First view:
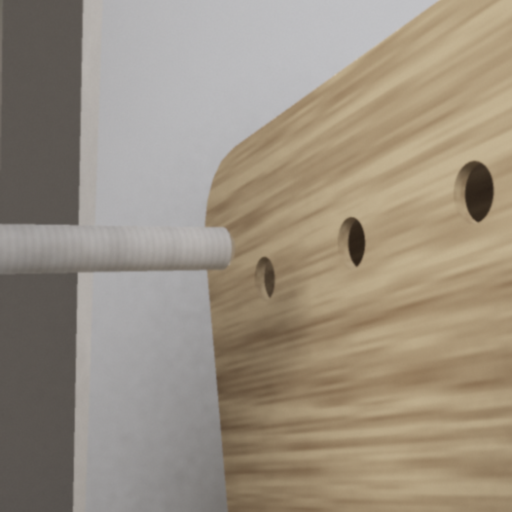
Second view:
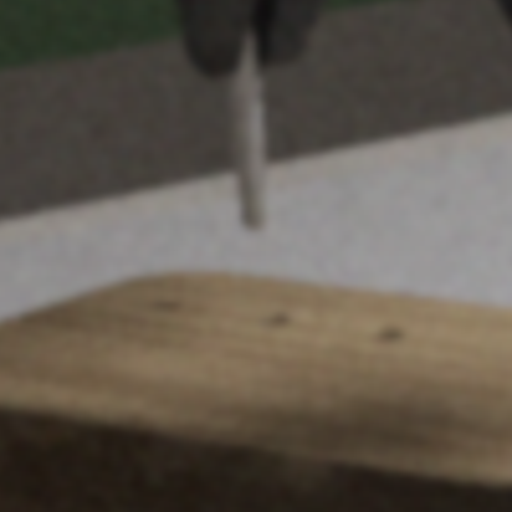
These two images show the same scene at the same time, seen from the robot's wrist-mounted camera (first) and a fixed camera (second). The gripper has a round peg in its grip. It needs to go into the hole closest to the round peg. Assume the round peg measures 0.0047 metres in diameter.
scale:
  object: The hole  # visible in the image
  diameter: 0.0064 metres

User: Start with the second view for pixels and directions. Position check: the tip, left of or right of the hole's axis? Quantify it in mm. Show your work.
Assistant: Tip at [257, 226], hole at [271, 321]
Gap along the axis ≈ 15.5 mm
Pushed straight in, it lands at [267, 321]
Its miss has a component of 4.4 px left
Scale that way ≈ 6.44 px/mm
Offset = 4.4 / 6.44 = 0.7 mm
So: left, 0.7 mm

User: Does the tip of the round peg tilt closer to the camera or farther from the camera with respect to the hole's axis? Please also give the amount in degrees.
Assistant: 0 degrees
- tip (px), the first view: [228, 248]
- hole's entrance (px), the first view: [351, 243]
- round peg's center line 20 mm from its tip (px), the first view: [30, 248]
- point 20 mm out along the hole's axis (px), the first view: [190, 242]
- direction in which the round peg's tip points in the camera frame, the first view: [0.77, 0.00, 0.63]
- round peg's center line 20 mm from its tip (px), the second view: [244, 102]
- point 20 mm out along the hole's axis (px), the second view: [258, 198]
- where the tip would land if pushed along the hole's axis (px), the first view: [350, 248]
